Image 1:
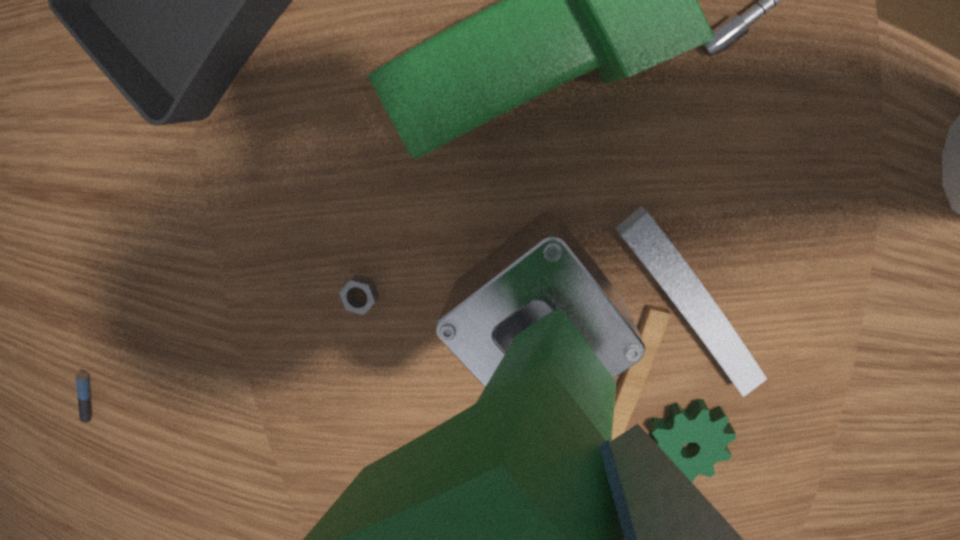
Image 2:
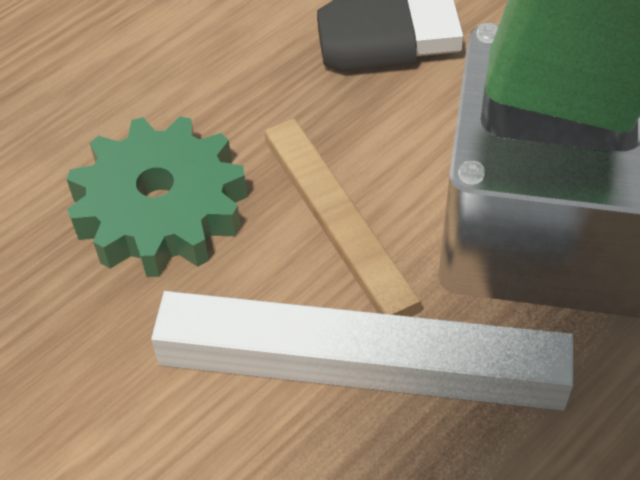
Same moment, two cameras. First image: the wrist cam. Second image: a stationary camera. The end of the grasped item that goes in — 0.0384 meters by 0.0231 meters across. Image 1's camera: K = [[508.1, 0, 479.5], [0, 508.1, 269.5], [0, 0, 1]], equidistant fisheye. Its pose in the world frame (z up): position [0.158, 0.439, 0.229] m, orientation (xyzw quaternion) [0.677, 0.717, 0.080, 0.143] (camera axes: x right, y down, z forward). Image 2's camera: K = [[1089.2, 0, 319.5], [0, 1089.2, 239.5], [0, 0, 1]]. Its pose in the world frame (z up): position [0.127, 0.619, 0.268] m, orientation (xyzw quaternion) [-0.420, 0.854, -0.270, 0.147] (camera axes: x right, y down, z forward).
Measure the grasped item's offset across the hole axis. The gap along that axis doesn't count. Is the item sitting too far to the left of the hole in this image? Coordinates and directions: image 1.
No
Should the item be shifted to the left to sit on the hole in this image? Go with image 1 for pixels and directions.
Yes
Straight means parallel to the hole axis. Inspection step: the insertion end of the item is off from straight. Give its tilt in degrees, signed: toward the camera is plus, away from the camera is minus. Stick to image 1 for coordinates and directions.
-5°
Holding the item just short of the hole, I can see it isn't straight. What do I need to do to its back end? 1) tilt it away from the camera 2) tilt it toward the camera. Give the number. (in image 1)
1
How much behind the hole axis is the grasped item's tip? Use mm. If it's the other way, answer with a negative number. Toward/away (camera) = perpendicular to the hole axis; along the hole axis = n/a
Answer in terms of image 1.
-2
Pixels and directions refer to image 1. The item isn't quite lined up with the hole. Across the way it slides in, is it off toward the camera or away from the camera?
toward
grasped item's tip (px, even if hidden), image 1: [565, 363]
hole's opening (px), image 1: [545, 352]
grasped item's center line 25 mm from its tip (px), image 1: [555, 394]
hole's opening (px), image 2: [562, 106]
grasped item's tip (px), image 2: [560, 88]
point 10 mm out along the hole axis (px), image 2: [568, 80]
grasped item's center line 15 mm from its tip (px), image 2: [580, 43]
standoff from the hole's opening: 13 mm
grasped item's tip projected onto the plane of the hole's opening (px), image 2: [552, 124]
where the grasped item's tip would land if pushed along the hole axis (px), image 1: [563, 346]
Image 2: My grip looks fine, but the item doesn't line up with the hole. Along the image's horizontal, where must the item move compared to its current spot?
To the right of it.
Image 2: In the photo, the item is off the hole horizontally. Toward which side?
The left side
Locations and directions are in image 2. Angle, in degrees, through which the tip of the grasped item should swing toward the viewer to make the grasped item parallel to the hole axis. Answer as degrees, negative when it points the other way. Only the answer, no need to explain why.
-7
